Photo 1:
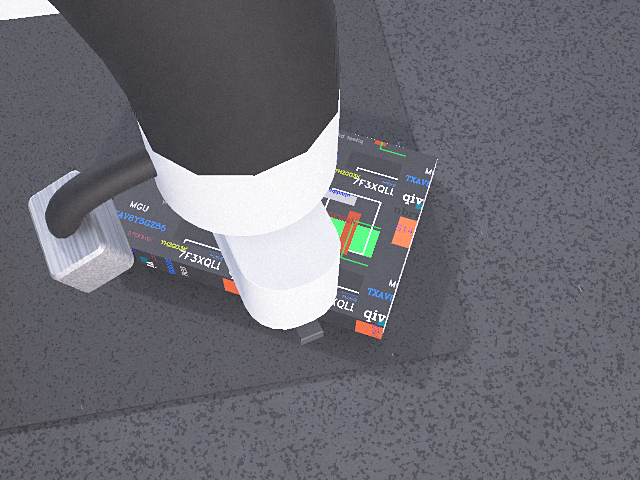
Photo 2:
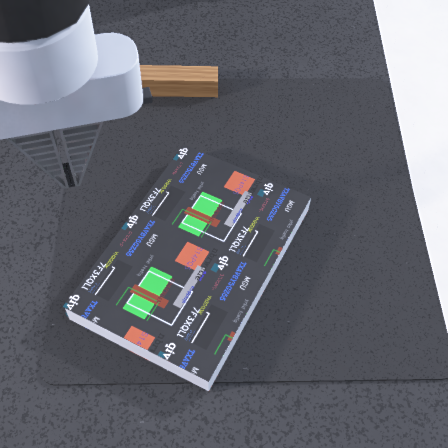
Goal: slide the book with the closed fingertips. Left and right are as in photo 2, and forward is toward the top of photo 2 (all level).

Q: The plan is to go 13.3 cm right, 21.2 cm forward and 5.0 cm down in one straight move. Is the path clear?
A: Yes.
